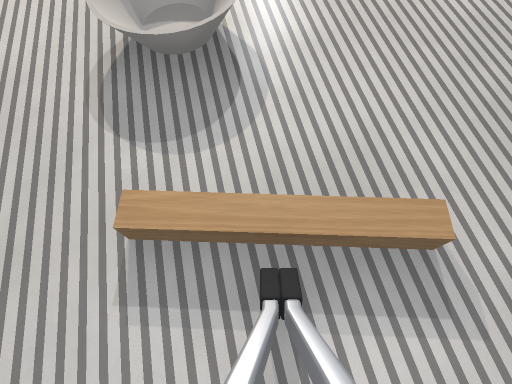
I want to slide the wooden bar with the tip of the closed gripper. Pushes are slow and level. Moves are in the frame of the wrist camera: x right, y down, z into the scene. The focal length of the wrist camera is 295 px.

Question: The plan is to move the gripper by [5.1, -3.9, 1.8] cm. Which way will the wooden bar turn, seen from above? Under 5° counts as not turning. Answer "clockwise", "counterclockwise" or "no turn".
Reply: counterclockwise
